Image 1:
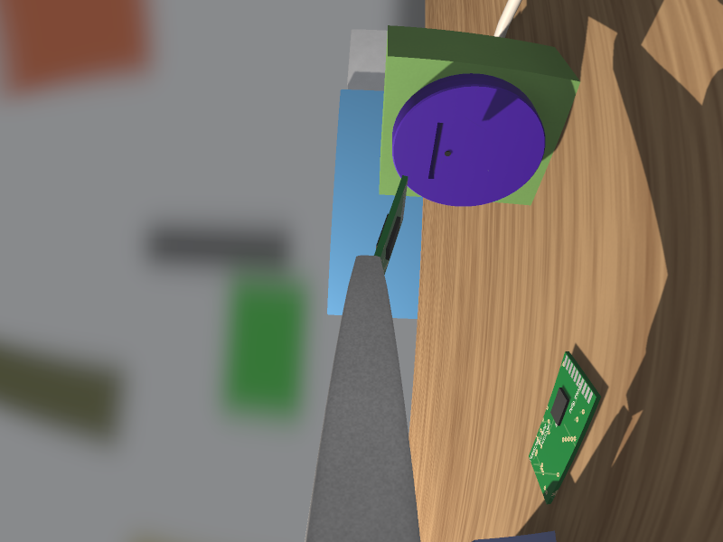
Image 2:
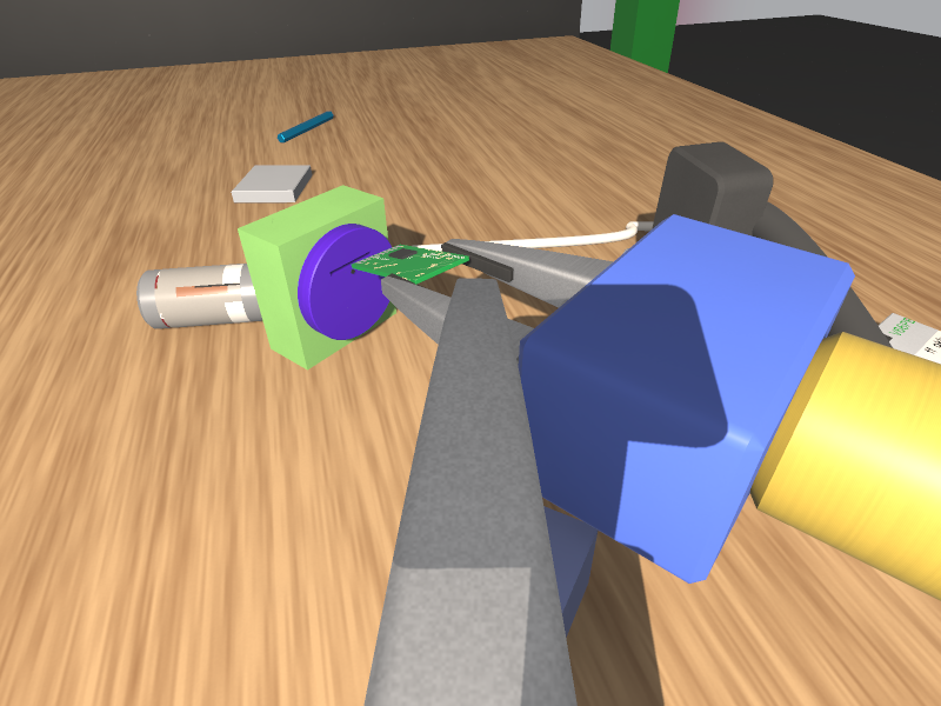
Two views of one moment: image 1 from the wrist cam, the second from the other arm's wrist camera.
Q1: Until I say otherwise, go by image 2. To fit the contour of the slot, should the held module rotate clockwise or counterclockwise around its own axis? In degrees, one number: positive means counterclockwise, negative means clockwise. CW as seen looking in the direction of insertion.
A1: 0

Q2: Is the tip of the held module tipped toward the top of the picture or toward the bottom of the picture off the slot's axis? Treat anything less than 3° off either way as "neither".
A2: Down

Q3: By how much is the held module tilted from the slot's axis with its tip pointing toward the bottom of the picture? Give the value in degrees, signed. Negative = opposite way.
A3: 4

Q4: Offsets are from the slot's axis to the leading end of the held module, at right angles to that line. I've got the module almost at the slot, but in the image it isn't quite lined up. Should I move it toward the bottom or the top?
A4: bottom

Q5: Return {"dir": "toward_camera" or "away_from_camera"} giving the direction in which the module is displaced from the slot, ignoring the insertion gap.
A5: {"dir": "toward_camera"}

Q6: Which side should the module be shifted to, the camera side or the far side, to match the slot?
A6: The far side, 8.7 mm.

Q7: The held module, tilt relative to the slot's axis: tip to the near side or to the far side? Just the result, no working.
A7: Far side

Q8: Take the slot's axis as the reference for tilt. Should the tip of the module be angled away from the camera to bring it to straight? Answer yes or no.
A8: no

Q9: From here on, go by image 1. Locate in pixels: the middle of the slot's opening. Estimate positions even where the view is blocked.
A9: [435, 152]

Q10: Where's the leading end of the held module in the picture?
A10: [403, 198]

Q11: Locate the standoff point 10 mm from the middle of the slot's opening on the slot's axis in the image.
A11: [438, 172]

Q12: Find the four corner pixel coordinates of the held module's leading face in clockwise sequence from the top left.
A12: [402, 174], [408, 176], [403, 219], [398, 217]

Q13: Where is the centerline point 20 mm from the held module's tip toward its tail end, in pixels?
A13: [382, 259]

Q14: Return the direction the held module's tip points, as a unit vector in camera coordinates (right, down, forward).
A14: [0.31, -0.87, 0.39]

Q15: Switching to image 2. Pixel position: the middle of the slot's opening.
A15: [351, 263]

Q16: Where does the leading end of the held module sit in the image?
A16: [376, 256]

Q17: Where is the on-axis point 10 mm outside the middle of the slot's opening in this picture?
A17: [368, 270]

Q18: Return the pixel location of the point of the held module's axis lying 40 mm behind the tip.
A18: [434, 268]

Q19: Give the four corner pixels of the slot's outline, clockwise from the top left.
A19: [329, 272], [370, 250], [371, 255], [330, 276]

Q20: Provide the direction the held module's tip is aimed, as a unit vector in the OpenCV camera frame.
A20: [-0.61, -0.23, 0.76]

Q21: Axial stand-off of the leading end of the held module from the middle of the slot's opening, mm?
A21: 19.3 mm

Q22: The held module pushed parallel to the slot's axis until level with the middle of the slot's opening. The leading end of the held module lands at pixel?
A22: [342, 242]

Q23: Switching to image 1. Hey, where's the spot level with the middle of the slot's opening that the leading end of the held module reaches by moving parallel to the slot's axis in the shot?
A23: [401, 156]
